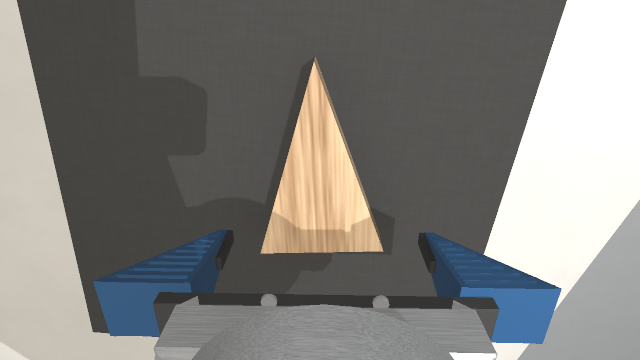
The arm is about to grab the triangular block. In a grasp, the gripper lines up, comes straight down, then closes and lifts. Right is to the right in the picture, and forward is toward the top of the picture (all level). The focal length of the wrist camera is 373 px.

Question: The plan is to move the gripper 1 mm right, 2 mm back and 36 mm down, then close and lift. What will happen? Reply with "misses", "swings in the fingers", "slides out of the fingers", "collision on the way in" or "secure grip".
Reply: misses

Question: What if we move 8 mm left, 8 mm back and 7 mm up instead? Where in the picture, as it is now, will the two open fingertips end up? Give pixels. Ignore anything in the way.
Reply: (212, 260) and (400, 263)

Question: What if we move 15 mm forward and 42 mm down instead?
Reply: (249, 166) and (403, 168)

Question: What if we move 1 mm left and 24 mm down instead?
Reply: (243, 208) and (406, 210)

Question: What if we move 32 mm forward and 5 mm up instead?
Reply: (223, 172) and (429, 174)
